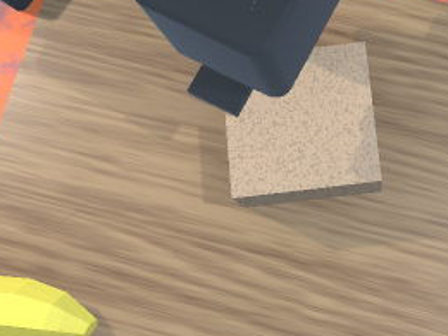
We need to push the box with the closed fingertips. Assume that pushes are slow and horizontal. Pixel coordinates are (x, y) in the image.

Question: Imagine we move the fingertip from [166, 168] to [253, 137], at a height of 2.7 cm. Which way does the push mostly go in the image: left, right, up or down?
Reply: right

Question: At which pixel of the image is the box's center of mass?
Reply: [303, 126]

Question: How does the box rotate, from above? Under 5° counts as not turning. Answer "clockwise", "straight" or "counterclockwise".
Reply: straight
